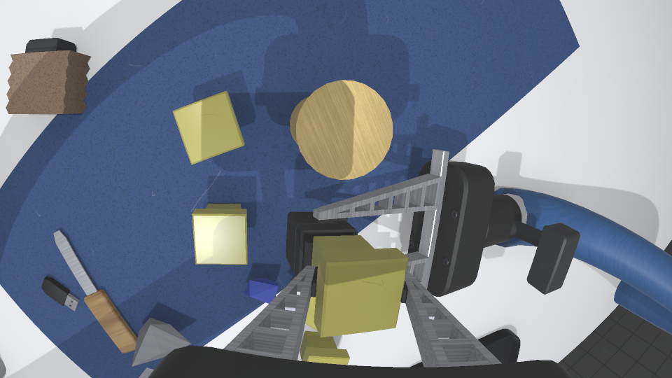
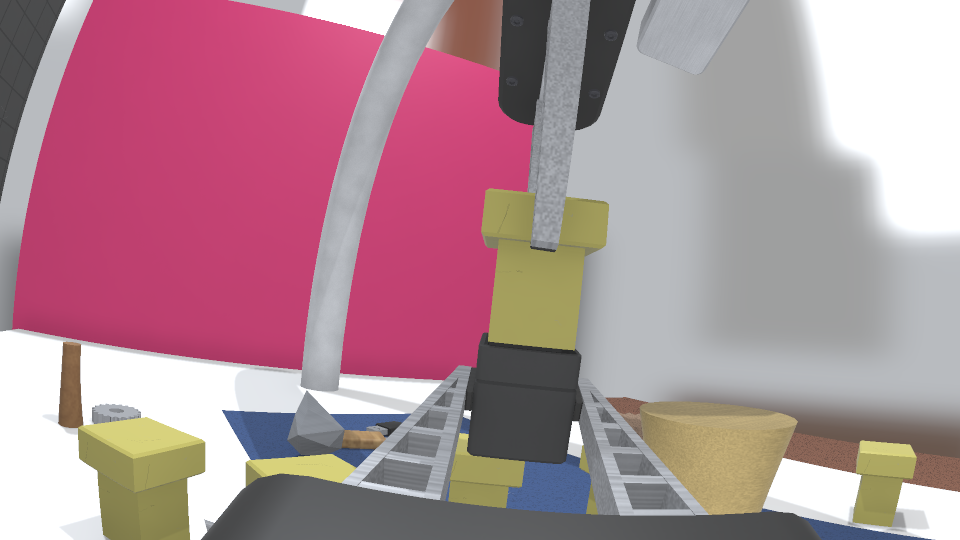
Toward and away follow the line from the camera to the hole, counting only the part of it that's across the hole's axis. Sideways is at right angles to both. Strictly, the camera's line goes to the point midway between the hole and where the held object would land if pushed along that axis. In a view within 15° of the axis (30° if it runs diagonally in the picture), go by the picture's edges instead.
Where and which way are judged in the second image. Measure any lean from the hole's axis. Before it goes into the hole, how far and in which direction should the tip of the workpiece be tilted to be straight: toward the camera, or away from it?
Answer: 3° away from the camera
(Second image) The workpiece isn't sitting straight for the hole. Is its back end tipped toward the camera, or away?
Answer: Away
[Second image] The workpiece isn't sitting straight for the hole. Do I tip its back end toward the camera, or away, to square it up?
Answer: Toward
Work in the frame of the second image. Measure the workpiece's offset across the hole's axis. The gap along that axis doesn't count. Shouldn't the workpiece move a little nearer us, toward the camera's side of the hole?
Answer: No
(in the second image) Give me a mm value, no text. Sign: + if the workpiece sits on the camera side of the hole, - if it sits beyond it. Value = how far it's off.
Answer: 3.7
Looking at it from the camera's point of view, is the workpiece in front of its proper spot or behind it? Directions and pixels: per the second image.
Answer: front
